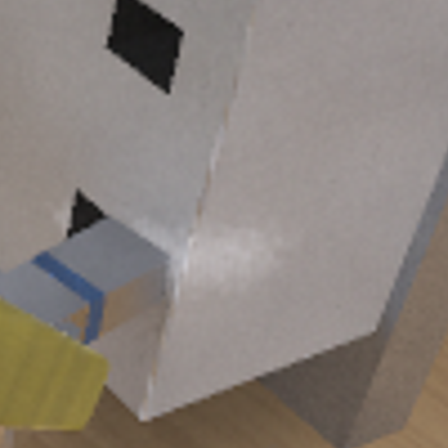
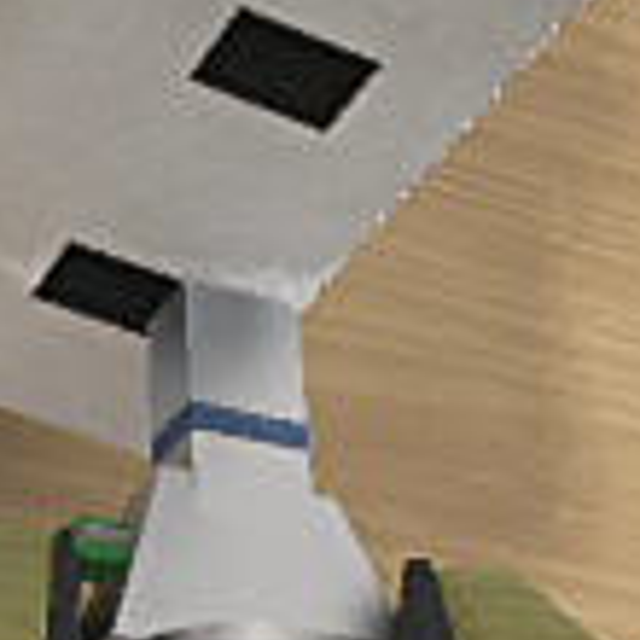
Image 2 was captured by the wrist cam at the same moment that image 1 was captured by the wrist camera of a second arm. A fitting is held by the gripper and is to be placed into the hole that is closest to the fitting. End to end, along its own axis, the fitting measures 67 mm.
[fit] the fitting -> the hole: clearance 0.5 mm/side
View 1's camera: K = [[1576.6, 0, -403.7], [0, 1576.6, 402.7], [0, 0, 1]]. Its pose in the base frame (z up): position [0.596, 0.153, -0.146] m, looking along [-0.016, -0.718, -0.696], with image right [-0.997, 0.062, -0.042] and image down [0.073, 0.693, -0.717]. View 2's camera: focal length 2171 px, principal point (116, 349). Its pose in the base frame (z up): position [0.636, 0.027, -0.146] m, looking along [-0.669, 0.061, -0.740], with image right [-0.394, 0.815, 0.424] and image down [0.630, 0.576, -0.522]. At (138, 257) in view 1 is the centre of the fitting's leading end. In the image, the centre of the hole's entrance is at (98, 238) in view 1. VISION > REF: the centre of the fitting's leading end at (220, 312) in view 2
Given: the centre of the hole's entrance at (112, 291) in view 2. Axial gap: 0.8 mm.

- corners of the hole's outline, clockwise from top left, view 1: (76, 188), (133, 237), (120, 289), (65, 239)
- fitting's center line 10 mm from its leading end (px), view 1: (59, 301)
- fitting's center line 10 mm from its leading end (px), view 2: (229, 453)
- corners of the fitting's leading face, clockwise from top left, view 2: (184, 278), (296, 304), (255, 345), (146, 321)
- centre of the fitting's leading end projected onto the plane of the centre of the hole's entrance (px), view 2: (221, 302)
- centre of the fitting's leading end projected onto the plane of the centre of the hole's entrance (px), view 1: (145, 254)
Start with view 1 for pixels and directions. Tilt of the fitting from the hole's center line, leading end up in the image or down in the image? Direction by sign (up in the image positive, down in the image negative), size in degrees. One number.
+8
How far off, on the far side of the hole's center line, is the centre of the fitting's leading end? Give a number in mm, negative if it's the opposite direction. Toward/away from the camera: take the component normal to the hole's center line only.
-6.2
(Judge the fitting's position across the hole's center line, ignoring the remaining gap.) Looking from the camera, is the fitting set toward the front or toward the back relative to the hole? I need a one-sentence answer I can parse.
It is set toward the front.
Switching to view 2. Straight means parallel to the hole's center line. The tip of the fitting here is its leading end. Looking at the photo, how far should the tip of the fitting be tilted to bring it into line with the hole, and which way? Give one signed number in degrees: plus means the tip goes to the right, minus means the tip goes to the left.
6°
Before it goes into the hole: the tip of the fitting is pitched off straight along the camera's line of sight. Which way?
Toward the lens
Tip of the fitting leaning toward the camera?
Yes
